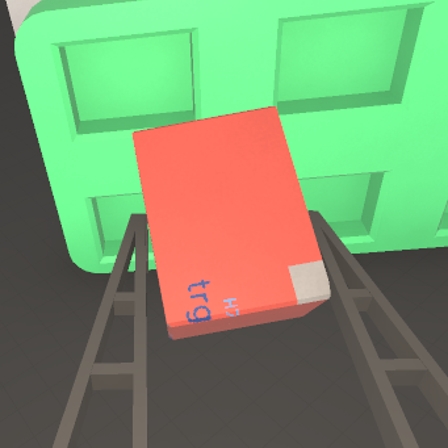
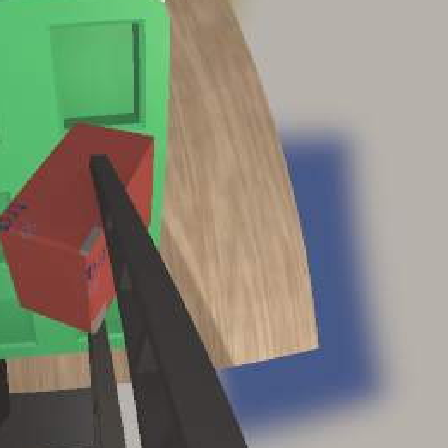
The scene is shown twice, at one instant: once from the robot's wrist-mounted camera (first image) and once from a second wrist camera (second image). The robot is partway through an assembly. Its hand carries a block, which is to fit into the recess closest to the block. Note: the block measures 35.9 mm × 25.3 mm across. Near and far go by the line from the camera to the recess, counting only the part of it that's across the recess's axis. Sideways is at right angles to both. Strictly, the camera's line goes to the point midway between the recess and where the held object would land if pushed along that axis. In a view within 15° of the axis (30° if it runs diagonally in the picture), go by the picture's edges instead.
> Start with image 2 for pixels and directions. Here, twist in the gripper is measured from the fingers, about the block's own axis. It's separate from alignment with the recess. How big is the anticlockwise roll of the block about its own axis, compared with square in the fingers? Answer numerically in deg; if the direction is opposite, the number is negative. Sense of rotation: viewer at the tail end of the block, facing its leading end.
3
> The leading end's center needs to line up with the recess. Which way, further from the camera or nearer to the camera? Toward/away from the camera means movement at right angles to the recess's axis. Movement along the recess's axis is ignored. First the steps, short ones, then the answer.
Image 2: leading end at (117, 173), recess at (100, 79)
Image 1: leading end at (201, 142), recess at (130, 89)
Let g be the gap along the axis, d the offset away from image 2's camera, and s the offset to the right in image 2
s ≈ -7.3 mm
In image 2 it looks 29.8 mm out along the axis: 0.37 g + 0.93 d + 0.06 s = 29.8
In image 1 it looks 12.6 mm out along the axis: 0.4 g - 0.42 d - 0.81 s = 12.6
Solving: g = 35.9 mm, d = 18.2 mm
Answer: Nearer
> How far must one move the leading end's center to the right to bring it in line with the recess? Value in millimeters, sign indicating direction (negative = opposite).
7.3
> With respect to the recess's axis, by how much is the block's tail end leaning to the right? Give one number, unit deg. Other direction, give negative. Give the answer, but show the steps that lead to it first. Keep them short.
Leading end at (117, 173)
30 mm back along its center line: (78, 236)
If it were straight, that would be at (136, 231)
The difference has a component of 56.6 px to the left
At about 3.58 px/mm, that's 56.6 / 3.58 = 15.8 mm
Its tail end leans asin(15.8 / 30) = 32° that way, so its leading end points to the right
Answer: -32
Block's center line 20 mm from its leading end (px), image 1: (217, 210)
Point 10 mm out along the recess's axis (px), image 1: (129, 103)
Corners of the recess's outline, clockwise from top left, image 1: (57, 49), (192, 34), (196, 126), (76, 137)
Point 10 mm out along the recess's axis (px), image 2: (105, 88)
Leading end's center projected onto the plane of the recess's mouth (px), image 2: (100, 125)
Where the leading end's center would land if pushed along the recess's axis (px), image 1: (190, 86)
